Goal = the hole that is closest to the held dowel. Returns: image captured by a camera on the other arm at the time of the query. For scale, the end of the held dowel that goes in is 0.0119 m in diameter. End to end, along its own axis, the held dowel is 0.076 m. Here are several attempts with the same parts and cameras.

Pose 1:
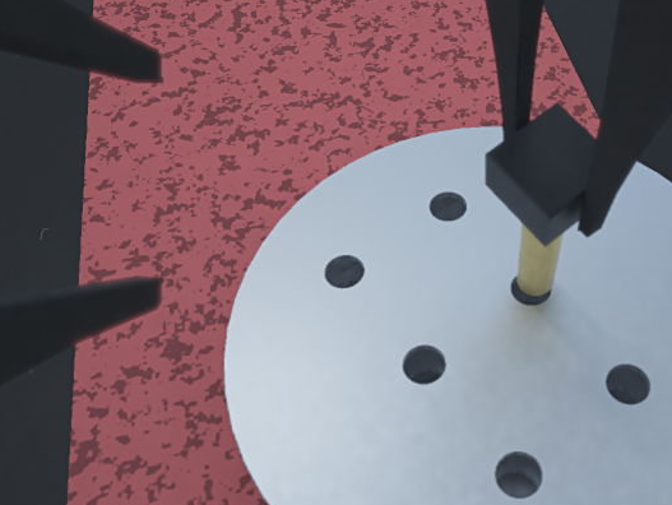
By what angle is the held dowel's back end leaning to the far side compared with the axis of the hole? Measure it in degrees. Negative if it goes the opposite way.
-11
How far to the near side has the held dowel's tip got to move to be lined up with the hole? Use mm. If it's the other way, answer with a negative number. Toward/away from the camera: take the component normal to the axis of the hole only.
1.6
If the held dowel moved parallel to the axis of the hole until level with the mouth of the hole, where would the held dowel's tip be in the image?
(534, 284)

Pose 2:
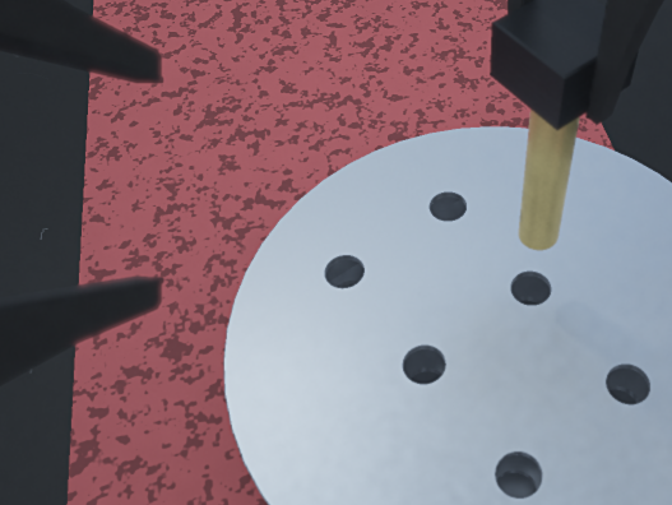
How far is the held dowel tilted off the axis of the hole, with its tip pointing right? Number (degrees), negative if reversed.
0
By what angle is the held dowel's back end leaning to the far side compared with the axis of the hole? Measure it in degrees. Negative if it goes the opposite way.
0
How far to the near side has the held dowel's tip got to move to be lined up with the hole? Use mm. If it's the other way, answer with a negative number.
0.0
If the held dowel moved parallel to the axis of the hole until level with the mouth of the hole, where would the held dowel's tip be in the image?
(530, 288)

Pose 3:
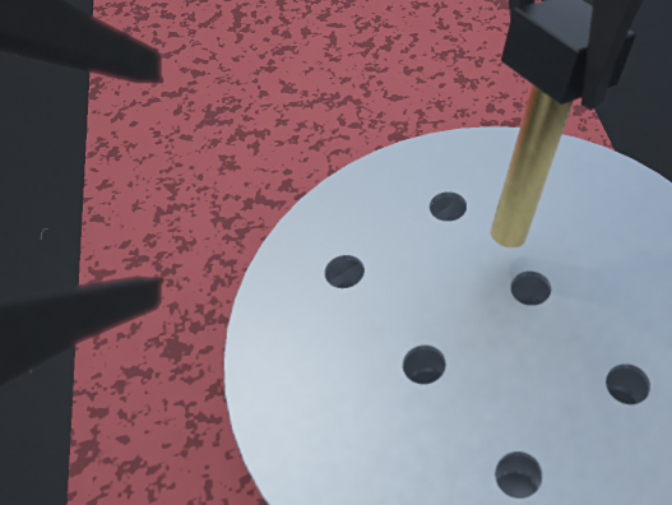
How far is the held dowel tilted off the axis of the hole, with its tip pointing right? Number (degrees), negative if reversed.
-9
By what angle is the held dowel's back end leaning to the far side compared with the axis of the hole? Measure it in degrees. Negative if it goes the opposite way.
13
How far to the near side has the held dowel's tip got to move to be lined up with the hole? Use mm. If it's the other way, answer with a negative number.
9.6
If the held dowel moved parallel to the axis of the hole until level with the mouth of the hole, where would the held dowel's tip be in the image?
(505, 260)

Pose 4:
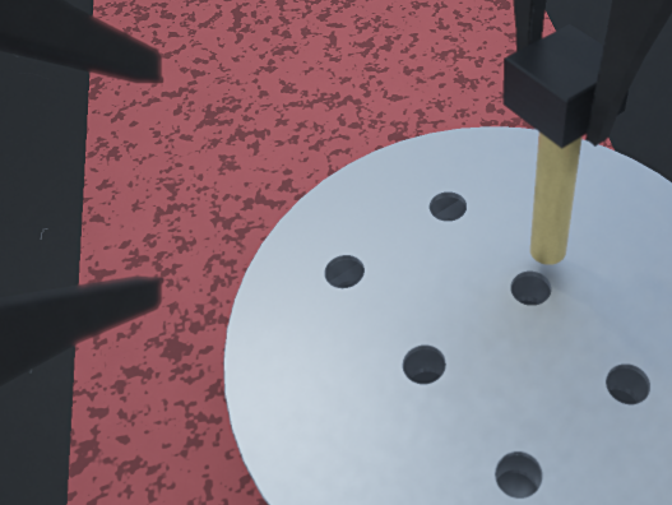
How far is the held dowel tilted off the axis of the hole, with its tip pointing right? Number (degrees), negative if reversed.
2
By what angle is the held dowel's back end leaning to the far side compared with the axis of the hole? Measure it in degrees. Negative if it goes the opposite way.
4
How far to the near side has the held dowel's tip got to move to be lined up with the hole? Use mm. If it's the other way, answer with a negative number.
9.9
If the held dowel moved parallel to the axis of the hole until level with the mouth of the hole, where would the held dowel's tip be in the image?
(545, 265)

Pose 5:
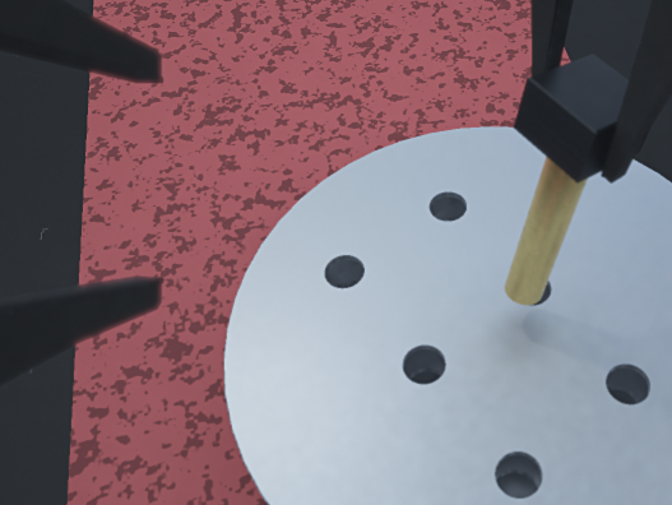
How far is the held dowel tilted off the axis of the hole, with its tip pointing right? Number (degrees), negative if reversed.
-8
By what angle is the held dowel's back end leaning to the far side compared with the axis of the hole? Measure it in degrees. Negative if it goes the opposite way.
9
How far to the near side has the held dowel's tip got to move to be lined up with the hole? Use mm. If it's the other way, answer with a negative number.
-9.8
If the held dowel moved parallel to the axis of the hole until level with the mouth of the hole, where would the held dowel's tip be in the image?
(519, 312)

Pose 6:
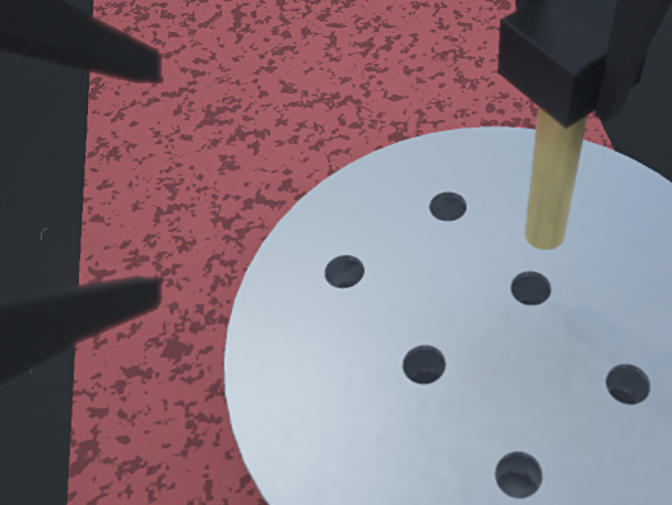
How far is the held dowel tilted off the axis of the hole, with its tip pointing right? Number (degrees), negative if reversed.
0
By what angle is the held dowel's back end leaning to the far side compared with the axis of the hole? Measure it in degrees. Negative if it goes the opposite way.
0
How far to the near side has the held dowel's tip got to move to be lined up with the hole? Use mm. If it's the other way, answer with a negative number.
-0.7
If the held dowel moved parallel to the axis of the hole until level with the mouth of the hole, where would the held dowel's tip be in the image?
(536, 290)
